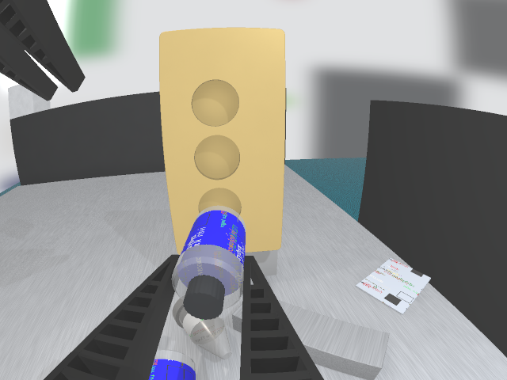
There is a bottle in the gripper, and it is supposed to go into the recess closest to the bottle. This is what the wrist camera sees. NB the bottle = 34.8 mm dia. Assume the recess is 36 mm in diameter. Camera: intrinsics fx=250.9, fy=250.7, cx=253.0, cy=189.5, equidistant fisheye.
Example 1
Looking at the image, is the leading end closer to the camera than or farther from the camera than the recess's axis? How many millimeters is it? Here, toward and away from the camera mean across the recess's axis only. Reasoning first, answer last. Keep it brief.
Leading end at [220, 228], recess at [219, 208]
Gap along the axis ≈ 41.4 mm
Pushed straight in, it lands at [220, 204]
Its miss has a component of 3.8 px closer to the camera
Scale that way ≈ 1.11 px/mm
Offset = 3.8 / 1.11 = 3.4 mm
Answer: Closer, 3.4 mm
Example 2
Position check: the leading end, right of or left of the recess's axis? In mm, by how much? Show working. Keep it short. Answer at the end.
Leading end at [220, 228], recess at [219, 208]
Gap along the axis ≈ 41.4 mm
Pushed straight in, it lands at [220, 204]
Its miss has a component of 0.2 px right
Scale that way ≈ 1.21 px/mm
Offset = 0.2 / 1.21 = 0.2 mm
Answer: Right, 0.2 mm
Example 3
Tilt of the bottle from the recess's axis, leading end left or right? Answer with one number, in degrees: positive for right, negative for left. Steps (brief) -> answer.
Leading end at [220, 228]
50 mm back along its center line: [209, 274]
If it were straight, that would be at [220, 274]
The difference has a component of 11.0 px left
At about 1.99 px/mm, that's 11.0 / 1.99 = 5.5 mm
Its back end leans asin(5.5 / 50) = 6° that way, so its leading end points right
Answer: 6
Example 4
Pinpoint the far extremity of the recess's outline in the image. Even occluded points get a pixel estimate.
[219, 227]
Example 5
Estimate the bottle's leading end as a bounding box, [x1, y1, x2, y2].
[197, 207, 242, 247]
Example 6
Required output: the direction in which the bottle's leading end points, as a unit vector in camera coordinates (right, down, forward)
[-0.01, -0.34, 0.94]
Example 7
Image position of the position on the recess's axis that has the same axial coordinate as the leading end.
[219, 232]
